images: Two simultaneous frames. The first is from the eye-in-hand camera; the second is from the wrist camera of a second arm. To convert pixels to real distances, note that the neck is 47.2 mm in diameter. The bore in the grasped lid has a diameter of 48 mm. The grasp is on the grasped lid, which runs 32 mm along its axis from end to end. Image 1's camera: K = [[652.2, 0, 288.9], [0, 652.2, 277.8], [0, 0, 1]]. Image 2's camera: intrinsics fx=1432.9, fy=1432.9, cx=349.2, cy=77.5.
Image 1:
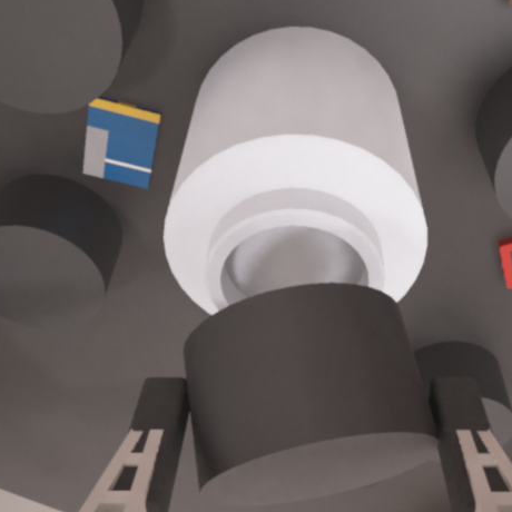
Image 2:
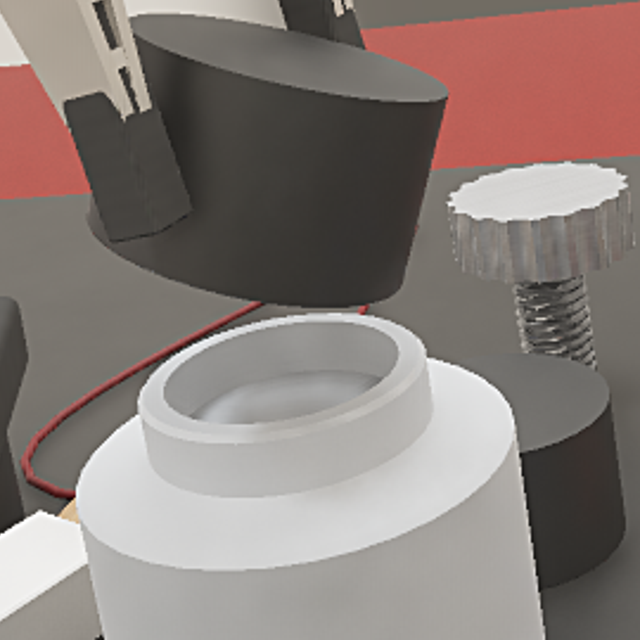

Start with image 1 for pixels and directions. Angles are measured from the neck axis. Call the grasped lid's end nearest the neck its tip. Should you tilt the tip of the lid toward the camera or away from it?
away

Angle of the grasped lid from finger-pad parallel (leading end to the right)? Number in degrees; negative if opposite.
-11

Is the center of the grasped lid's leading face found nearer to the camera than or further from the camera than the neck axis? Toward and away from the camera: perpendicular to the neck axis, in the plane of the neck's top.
nearer
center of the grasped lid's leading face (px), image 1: (293, 337)
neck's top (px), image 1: (294, 284)
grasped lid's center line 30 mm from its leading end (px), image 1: (319, 464)
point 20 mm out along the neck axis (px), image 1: (293, 341)
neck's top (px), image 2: (281, 368)
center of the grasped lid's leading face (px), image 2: (246, 246)
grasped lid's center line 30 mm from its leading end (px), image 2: (286, 65)
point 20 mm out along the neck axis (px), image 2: (260, 252)
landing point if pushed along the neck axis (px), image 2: (268, 368)
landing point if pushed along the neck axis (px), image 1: (294, 277)

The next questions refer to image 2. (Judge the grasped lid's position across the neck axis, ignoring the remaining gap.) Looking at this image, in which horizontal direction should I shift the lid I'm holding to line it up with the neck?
To the right.

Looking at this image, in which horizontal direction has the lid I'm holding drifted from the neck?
To the left.
